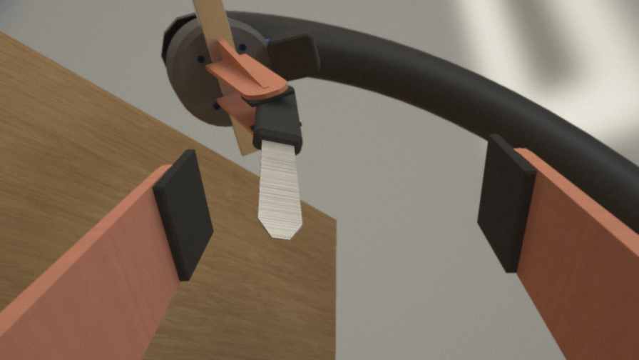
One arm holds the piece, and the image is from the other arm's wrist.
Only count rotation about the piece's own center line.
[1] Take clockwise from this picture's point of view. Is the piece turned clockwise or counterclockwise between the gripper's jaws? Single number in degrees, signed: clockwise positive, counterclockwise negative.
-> 25
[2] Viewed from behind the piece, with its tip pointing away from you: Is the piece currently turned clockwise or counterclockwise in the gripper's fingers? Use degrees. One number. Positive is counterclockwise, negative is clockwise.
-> 25
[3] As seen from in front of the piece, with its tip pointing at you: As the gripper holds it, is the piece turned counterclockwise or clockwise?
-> clockwise
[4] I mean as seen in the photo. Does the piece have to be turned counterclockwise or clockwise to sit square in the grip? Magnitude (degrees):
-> counterclockwise, 25°
